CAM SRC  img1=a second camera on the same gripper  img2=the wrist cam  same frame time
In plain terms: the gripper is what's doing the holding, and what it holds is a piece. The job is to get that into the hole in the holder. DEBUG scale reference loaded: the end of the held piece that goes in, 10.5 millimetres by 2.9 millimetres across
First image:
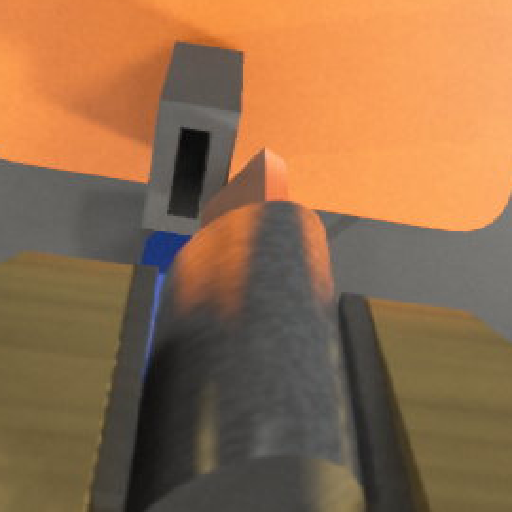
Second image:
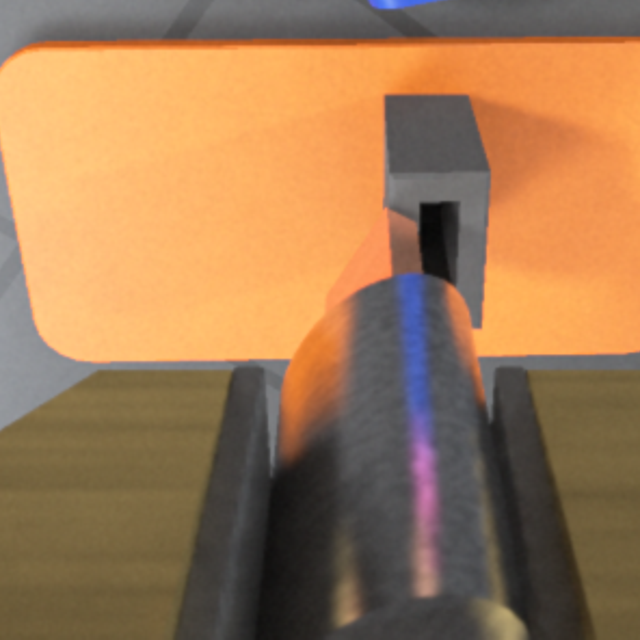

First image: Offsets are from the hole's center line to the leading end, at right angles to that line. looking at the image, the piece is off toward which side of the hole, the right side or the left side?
the right side
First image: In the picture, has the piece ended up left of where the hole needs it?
No
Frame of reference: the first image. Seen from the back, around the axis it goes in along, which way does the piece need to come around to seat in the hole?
Counterclockwise
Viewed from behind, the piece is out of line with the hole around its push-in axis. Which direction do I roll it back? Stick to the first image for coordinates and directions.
Counterclockwise
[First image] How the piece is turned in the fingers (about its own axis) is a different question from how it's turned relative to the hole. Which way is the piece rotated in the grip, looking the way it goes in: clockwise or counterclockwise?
clockwise
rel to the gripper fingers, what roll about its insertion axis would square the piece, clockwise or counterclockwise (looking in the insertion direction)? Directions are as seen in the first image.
counterclockwise
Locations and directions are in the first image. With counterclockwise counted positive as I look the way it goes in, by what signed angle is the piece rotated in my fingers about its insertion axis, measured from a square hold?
-31°
